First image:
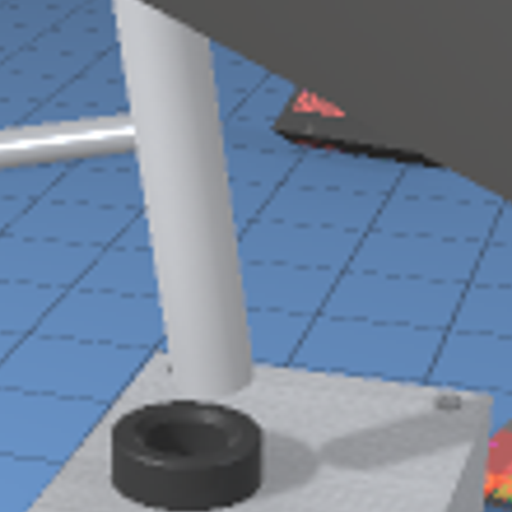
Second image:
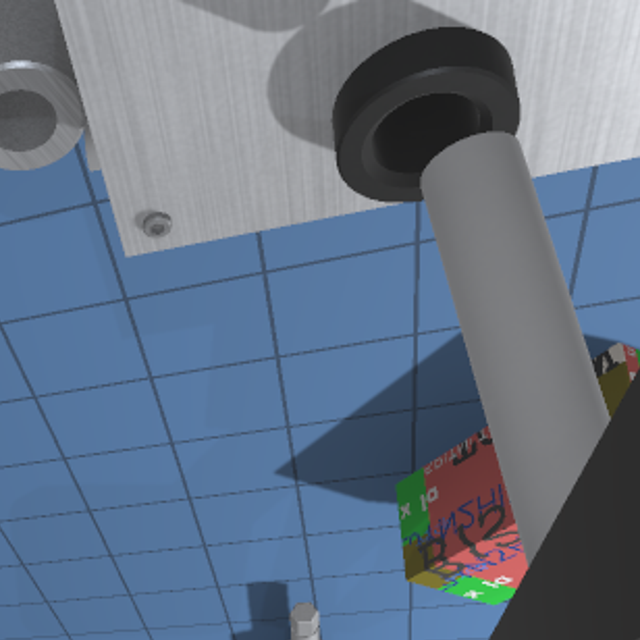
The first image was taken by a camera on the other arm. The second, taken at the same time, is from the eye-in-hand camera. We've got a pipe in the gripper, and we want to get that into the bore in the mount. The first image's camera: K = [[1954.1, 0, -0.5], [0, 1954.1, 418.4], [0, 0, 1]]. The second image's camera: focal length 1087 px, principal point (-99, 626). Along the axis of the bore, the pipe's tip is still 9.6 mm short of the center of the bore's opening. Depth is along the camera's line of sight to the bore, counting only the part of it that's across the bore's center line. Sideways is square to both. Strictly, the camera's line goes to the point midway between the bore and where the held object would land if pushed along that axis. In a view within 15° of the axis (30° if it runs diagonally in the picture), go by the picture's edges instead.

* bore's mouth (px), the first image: (187, 431)
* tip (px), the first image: (214, 378)
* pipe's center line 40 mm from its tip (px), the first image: (169, 78)
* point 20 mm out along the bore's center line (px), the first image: (189, 288)
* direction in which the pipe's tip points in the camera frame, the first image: [0.18, 0.86, 0.48]
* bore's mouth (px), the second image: (425, 141)
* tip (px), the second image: (469, 166)
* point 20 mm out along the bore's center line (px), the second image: (444, 273)
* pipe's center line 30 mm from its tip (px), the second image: (541, 401)
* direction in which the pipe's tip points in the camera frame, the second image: [-0.06, -0.94, 0.34]
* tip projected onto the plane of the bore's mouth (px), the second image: (459, 104)
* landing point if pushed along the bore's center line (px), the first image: (212, 446)
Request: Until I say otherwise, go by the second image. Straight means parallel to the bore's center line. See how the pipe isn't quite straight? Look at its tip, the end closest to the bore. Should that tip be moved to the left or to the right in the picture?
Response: Right
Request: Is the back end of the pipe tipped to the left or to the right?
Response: right
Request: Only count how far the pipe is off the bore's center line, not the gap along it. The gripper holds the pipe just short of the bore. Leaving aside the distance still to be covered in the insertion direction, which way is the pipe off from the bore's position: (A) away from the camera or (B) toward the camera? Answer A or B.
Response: B
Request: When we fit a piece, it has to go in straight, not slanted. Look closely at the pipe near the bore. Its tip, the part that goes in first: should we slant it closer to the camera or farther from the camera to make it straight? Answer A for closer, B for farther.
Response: B
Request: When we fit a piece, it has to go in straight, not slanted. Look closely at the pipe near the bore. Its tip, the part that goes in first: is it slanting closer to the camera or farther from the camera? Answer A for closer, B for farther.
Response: A
